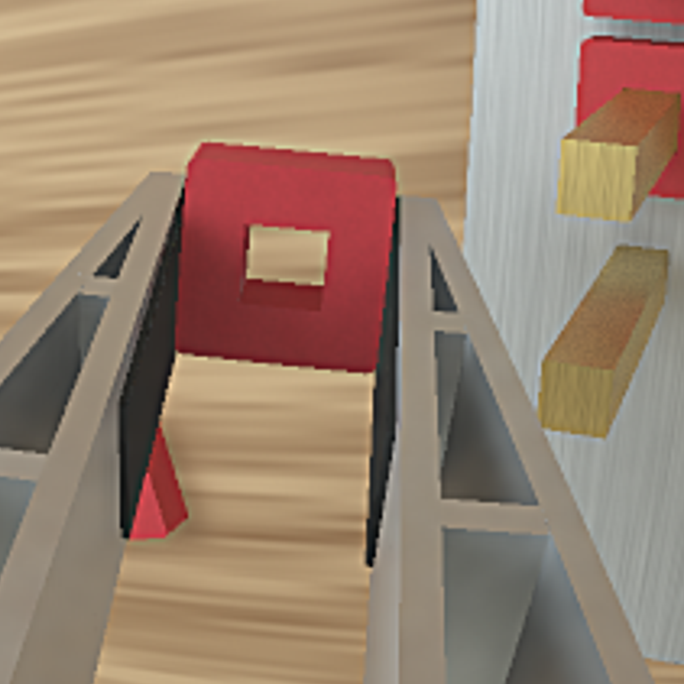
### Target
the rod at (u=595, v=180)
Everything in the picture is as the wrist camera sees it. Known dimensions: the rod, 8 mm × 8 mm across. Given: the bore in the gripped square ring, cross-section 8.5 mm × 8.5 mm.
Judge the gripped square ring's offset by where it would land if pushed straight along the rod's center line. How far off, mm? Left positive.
32.0 mm

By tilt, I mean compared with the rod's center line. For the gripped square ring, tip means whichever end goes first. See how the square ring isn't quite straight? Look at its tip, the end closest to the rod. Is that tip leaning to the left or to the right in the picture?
Left

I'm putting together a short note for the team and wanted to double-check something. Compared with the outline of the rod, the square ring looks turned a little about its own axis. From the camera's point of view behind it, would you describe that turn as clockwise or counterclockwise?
Clockwise

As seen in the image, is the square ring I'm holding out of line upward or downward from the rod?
downward

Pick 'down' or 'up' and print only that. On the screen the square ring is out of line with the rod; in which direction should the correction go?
up
